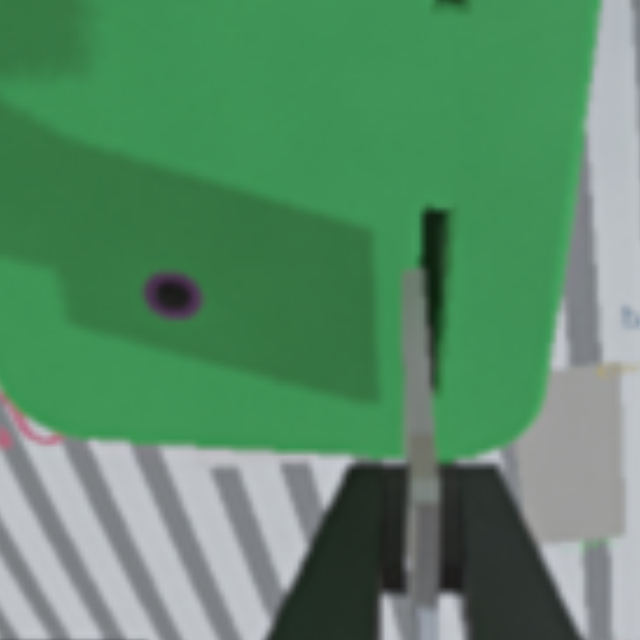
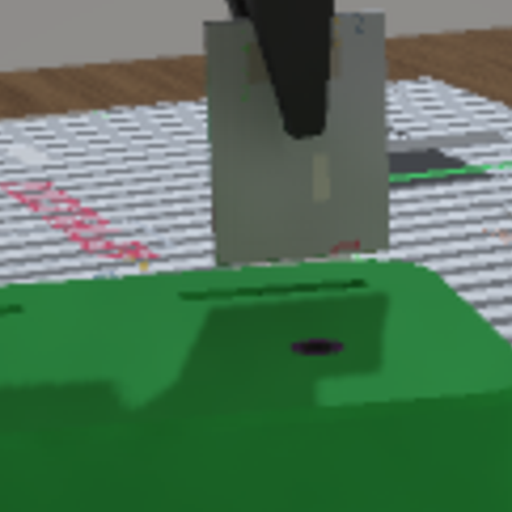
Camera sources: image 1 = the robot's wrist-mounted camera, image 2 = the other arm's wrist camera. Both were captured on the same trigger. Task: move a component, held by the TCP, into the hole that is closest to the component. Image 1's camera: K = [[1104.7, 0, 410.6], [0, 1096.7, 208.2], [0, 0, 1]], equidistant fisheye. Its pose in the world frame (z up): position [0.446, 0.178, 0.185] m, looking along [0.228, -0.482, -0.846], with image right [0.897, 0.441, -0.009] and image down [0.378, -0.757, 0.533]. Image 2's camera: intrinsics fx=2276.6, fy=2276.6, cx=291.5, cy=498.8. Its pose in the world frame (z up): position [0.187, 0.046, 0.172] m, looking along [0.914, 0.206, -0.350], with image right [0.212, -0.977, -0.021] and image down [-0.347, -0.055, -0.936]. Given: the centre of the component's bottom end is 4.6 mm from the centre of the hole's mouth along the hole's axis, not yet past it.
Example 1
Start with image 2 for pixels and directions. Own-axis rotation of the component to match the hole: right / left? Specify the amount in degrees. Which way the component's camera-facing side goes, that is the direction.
Left, 3 degrees
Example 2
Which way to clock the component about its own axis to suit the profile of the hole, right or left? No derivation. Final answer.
Left
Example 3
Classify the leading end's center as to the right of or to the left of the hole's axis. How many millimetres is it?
Right, 4 mm
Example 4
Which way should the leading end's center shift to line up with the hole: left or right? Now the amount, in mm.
Left, 4 mm
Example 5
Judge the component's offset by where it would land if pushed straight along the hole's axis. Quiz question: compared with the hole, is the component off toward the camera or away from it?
Toward it
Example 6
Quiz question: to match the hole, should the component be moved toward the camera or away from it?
Away from it
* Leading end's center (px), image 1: [412, 360]
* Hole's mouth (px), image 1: [429, 307]
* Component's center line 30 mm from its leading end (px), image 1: [425, 580]
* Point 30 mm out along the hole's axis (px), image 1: [431, 514]
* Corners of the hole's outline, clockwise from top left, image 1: [421, 210], [450, 211], [436, 393], [411, 392]
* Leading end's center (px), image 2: [302, 257]
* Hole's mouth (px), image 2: [274, 290]
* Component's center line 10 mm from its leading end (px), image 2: [300, 184]
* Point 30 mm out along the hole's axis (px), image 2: [268, 68]
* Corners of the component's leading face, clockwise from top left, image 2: [214, 264], [385, 248], [390, 251], [217, 267]
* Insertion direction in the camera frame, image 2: [0.02, 0.94, 0.35]
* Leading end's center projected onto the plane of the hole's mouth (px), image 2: [303, 291]
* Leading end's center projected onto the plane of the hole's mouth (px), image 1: [412, 333]
